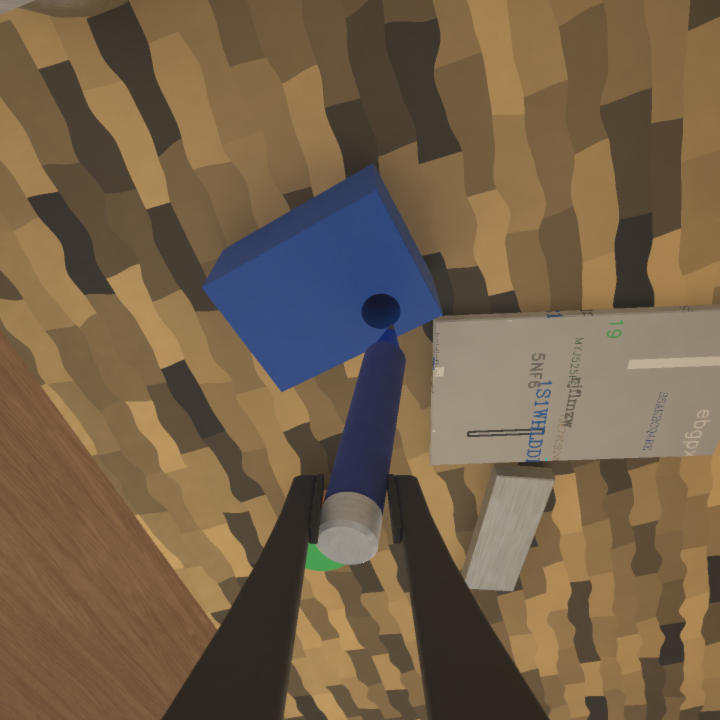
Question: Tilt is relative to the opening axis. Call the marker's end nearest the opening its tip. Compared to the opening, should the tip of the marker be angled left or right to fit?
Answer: Left.

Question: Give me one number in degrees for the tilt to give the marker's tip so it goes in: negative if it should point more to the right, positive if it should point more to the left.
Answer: +9°

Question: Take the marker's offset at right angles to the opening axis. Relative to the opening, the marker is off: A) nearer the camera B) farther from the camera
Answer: B

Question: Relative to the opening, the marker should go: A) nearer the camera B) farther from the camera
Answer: A

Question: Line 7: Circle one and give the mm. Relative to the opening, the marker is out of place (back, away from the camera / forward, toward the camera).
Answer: Back, away from the camera, 4.3 mm

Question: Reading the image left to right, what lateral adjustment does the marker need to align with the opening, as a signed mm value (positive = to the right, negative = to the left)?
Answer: -3.3 mm

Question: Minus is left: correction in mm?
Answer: -3.3 mm

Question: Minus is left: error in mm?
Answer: 3.3 mm
